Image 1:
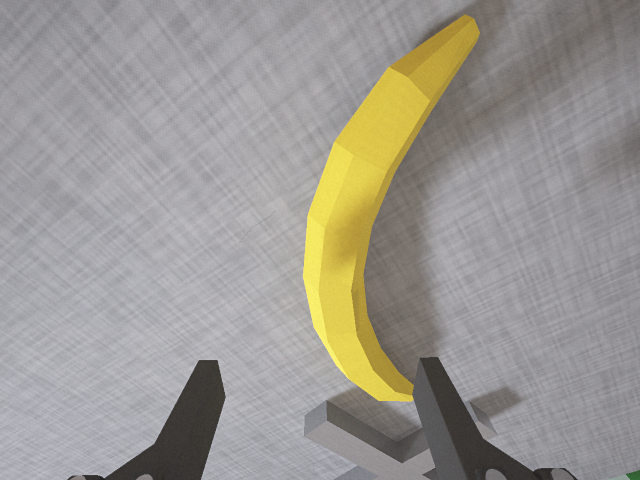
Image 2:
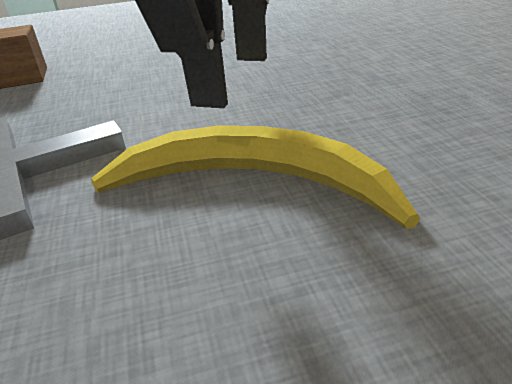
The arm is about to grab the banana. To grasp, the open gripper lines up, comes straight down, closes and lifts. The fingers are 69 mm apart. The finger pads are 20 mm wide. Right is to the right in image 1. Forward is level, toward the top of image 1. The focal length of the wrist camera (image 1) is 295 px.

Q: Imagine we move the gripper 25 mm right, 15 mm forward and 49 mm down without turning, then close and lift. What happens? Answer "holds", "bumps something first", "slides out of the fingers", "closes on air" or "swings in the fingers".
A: holds

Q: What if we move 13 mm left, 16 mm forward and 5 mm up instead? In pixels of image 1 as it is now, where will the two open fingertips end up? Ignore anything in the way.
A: (166, 359) and (386, 356)

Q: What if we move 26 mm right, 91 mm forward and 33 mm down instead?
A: (292, 93) and (505, 92)

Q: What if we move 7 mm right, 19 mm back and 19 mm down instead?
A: (257, 371) and (412, 369)

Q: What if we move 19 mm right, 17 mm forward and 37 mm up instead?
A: (249, 474) and (564, 469)

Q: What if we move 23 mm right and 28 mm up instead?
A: (277, 470) and (531, 466)

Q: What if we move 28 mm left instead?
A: (144, 380) and (338, 377)

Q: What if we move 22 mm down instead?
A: (236, 334) and (399, 332)
